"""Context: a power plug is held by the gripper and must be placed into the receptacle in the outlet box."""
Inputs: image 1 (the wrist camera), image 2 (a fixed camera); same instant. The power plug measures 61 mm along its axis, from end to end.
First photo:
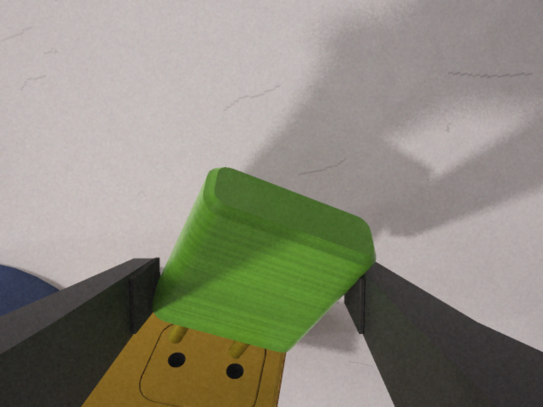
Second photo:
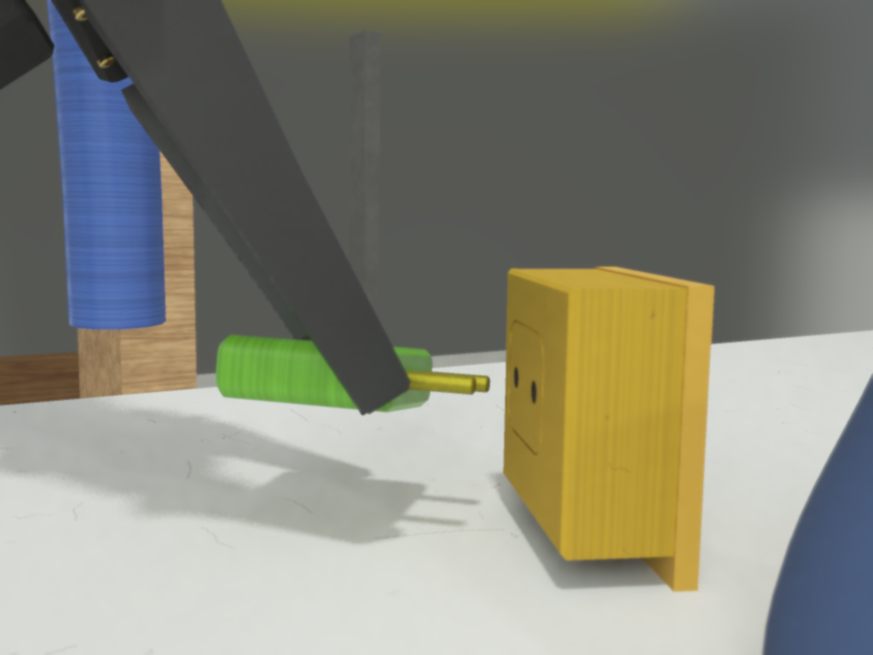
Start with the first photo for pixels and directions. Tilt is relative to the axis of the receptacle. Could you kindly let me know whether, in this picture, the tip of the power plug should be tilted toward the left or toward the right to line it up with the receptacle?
The tip should be tilted toward the right.

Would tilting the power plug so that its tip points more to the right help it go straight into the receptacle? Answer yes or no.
yes

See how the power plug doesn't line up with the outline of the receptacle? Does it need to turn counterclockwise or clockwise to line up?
clockwise

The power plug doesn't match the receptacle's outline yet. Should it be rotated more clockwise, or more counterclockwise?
It should be rotated more clockwise.

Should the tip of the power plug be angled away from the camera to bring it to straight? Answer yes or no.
no

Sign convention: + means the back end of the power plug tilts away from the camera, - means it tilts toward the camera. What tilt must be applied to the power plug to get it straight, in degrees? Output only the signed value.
+8
